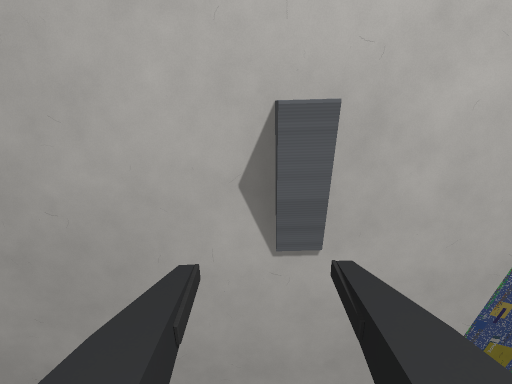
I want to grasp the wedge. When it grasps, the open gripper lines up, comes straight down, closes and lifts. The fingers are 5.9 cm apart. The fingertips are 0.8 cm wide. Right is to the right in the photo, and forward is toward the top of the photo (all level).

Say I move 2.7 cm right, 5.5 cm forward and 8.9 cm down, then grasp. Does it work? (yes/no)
yes
